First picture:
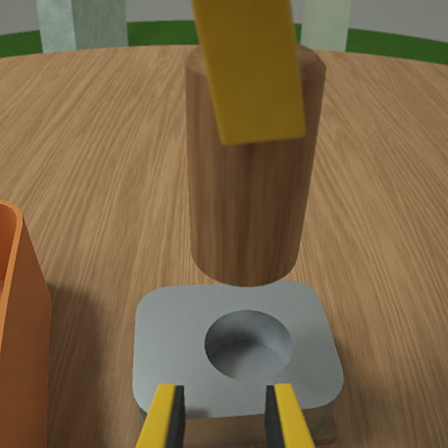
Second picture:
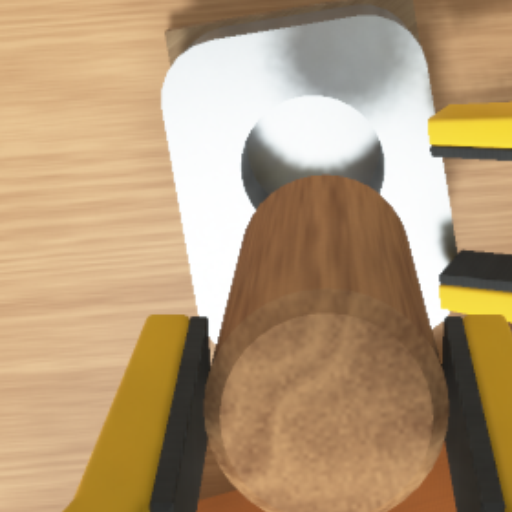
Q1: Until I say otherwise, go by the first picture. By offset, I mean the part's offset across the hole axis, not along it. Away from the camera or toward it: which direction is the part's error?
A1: Toward the camera.
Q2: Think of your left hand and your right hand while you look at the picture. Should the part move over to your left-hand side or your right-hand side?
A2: It should move over to the right-hand side.
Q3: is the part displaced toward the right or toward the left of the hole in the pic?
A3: toward the left
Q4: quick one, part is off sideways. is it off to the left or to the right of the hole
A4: to the left
